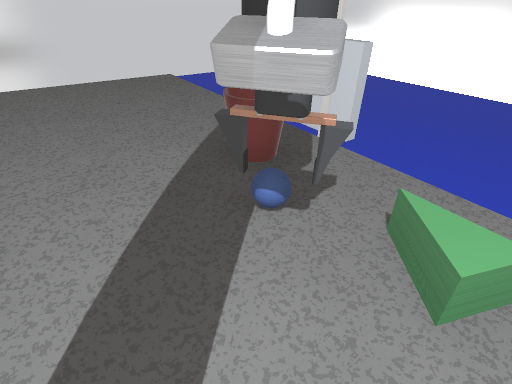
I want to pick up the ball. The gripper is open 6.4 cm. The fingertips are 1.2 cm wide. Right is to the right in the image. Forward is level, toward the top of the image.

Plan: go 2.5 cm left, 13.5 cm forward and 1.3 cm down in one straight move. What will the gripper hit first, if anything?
The cup
